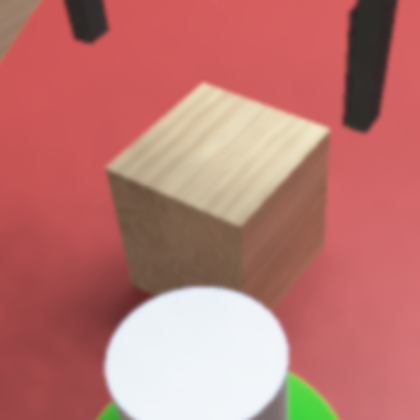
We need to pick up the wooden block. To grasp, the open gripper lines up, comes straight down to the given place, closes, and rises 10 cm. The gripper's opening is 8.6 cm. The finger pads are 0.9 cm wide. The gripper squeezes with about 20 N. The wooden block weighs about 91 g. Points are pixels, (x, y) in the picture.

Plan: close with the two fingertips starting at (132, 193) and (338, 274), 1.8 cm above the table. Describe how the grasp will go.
It's held firmly, and lifts cleanly.
